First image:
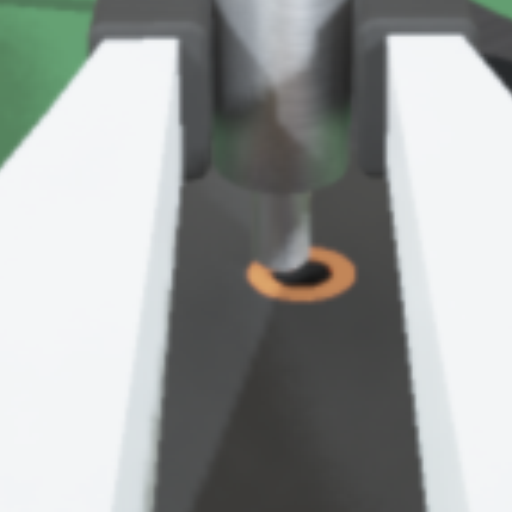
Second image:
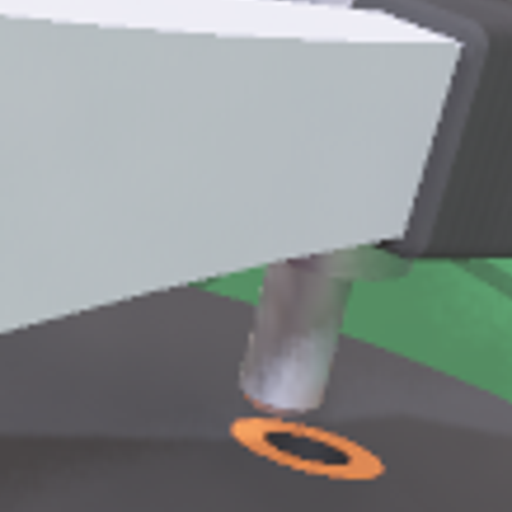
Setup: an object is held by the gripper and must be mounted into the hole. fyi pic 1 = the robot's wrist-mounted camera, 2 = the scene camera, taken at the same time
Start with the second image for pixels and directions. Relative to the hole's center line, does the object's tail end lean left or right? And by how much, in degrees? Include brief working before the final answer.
Tip at [276, 404]
10 mm back along its center line: [313, 258]
If it were straight, that would be at [319, 257]
The difference has a component of 4.4 px left
At about 15.89 px/mm, that's 4.4 / 15.89 = 0.3 mm
Its tail end leans asin(0.3 / 10) = 2° that way, so its tip points right
Answer: left, 2 degrees
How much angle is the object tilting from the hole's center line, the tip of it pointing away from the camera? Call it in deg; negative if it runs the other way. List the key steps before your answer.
Tip at [276, 404]
10 mm back along its center line: [313, 258]
If it were straight, that would be at [319, 257]
The difference has a component of 2.7 px toward the camera
At about 3.49 px/mm, that's 2.7 / 3.49 = 0.8 mm
Its tail end leans asin(0.8 / 10) = 5° that way, so its tip points away from the camera
Answer: +5
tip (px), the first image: [279, 260]
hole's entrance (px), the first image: [301, 273]
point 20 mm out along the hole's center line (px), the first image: [300, 79]
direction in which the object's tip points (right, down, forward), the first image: [-0.01, 0.89, 0.46]
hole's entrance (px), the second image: [307, 448]
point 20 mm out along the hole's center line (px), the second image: [394, 152]
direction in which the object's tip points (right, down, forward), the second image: [-0.20, 0.89, 0.41]
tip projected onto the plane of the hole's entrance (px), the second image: [266, 438]
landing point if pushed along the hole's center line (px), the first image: [279, 283]
